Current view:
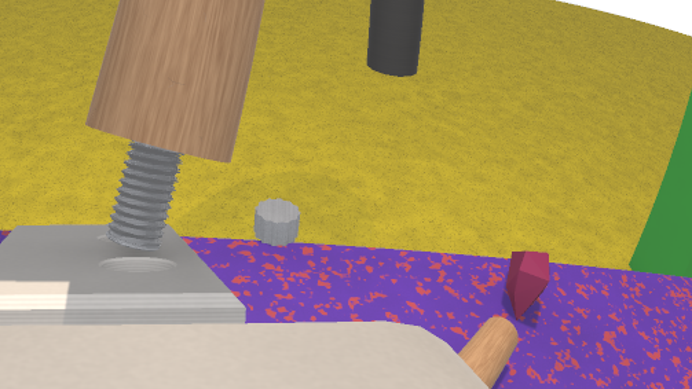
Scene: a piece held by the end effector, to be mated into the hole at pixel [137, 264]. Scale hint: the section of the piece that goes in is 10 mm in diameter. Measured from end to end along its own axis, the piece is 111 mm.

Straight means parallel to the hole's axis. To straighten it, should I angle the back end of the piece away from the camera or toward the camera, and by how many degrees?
Away from the camera, 4 degrees
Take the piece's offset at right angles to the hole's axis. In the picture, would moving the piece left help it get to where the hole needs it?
No
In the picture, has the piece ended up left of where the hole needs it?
Yes
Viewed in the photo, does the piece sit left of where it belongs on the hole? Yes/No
Yes
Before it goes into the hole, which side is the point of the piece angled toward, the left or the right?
It's angled toward the left.
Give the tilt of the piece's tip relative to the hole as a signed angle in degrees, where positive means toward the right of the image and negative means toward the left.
-14°
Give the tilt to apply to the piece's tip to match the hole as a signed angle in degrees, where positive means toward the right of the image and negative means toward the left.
+14°
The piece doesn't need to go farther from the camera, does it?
No, it doesn't.
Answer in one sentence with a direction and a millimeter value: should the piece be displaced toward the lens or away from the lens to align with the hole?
It should be displaced 12.0 mm toward the lens.
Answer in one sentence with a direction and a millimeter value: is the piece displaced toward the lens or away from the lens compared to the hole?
It is displaced 12.0 mm away from the lens.
